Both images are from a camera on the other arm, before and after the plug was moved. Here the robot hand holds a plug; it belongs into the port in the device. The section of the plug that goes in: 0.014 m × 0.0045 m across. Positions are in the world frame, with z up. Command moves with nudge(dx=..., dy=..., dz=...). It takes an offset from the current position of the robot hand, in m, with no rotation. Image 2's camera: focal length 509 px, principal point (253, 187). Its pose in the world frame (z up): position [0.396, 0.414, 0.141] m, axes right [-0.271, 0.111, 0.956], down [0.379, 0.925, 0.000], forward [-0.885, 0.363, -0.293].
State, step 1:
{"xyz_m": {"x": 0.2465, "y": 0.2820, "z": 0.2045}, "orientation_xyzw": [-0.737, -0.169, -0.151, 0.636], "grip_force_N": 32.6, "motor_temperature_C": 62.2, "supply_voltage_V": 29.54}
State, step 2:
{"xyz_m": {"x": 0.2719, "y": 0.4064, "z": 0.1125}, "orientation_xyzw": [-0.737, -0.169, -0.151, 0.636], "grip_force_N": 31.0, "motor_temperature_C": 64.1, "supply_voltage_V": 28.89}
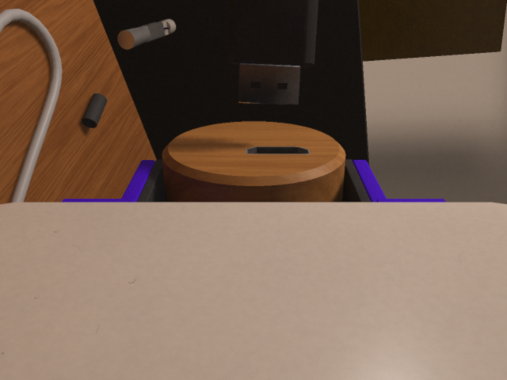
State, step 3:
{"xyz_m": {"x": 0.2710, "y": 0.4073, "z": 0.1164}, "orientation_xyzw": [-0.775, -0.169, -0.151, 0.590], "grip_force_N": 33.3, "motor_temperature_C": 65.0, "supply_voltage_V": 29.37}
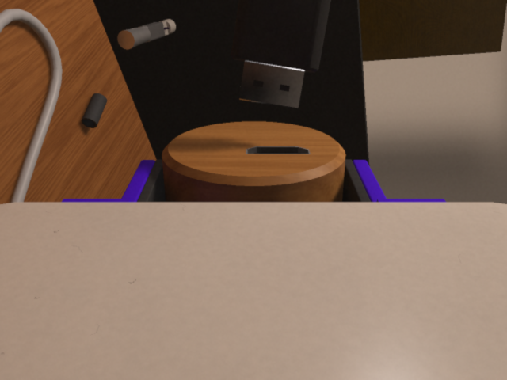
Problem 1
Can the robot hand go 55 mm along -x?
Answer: nudge(dx=-0.0550, dy=0.0000, dz=0.0000)
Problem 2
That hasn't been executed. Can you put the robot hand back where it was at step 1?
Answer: nudge(dx=-0.0245, dy=-0.1253, dz=0.0881)
